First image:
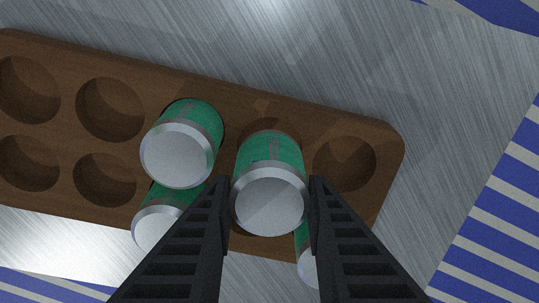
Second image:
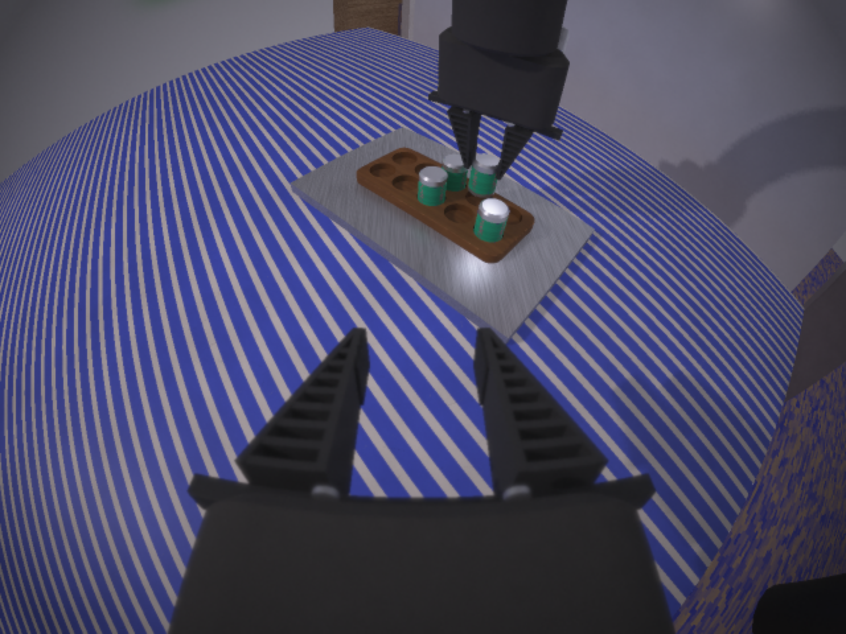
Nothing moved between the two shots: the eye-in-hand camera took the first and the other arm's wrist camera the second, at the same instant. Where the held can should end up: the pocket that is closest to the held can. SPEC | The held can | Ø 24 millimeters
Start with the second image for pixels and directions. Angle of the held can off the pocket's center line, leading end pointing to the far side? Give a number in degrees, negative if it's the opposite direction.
0
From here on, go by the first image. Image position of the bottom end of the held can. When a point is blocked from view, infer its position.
(269, 157)
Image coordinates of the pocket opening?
(269, 148)
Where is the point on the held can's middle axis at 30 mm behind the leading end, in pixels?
(269, 200)
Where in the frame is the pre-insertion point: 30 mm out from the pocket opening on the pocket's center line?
(269, 186)
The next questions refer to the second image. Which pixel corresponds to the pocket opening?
(479, 198)
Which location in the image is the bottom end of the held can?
(480, 191)
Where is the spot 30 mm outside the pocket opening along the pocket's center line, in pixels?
(485, 171)
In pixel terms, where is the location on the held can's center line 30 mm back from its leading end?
(486, 163)
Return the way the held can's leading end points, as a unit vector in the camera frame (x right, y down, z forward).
[-0.06, 0.58, 0.82]
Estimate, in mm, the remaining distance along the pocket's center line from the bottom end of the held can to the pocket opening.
8.1 mm
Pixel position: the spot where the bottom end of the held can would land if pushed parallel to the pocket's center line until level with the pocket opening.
(479, 198)
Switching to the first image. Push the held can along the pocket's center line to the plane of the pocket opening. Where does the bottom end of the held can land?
(269, 148)
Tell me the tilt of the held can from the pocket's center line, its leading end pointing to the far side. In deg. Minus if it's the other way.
0
